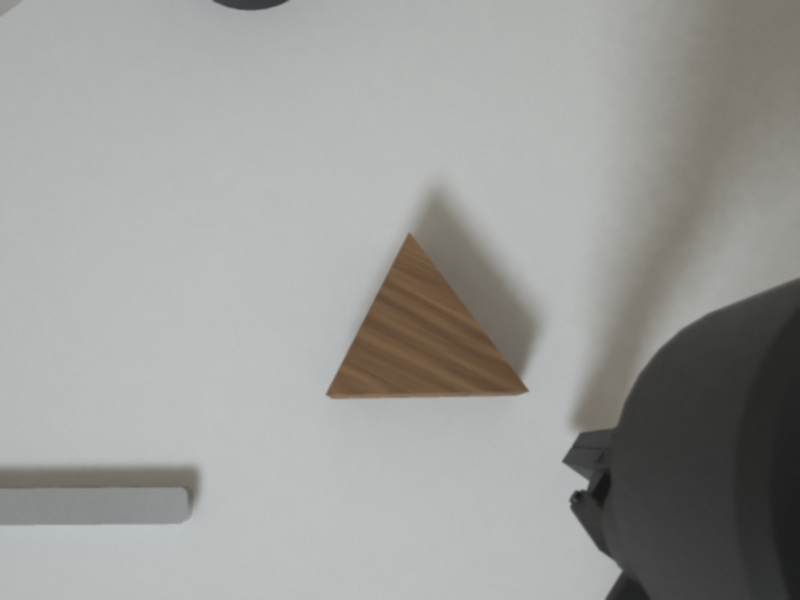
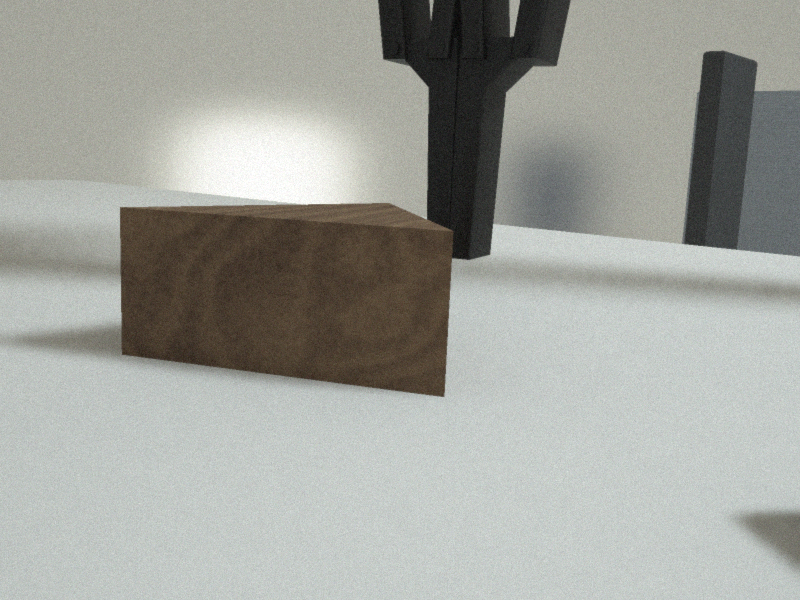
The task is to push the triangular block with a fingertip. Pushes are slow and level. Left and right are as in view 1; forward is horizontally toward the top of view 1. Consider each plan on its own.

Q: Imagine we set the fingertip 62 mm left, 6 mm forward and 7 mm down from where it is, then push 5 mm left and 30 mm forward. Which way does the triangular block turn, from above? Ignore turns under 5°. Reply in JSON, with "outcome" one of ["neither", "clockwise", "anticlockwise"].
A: {"outcome": "neither"}

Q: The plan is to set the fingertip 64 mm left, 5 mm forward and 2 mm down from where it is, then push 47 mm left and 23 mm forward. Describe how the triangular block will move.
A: It slides, and turns clockwise by about 15° (seen from above).

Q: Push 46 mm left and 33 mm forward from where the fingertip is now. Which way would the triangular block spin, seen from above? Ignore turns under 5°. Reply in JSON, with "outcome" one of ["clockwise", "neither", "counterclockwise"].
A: {"outcome": "counterclockwise"}

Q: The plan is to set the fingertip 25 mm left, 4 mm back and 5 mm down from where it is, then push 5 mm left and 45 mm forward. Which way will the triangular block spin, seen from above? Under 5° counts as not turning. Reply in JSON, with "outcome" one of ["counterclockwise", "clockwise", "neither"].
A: {"outcome": "counterclockwise"}

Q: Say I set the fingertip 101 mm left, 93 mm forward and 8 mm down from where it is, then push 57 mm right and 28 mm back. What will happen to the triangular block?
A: It slides, and turns clockwise by about 55° (seen from above).

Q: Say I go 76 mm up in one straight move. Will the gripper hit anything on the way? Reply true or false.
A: false
